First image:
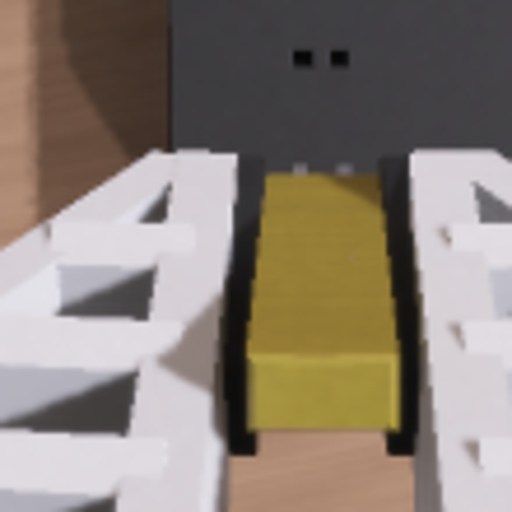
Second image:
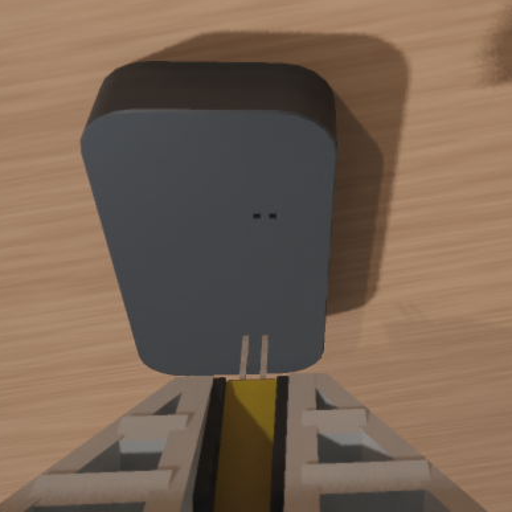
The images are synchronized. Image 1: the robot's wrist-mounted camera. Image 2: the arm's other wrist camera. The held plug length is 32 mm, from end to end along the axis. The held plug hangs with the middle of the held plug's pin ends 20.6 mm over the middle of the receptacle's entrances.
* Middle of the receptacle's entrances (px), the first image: [320, 59]
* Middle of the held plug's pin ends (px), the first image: [322, 171]
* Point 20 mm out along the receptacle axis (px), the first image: [320, 136]
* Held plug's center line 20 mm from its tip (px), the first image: [322, 291]
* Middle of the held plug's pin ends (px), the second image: [255, 336]
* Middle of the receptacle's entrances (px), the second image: [265, 216]
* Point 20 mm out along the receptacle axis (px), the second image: [257, 340]
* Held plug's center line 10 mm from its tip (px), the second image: [250, 419]
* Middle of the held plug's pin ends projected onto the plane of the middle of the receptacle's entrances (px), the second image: [264, 208]
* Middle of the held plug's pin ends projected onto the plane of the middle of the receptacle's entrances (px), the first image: [322, 86]
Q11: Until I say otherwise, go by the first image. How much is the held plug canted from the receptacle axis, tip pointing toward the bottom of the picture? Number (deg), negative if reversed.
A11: 0
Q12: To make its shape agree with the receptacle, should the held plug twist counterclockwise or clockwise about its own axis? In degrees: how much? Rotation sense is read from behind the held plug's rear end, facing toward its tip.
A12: 0 deg
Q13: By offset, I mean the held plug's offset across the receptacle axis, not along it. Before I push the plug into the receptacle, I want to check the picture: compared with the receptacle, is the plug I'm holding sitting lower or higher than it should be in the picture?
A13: lower
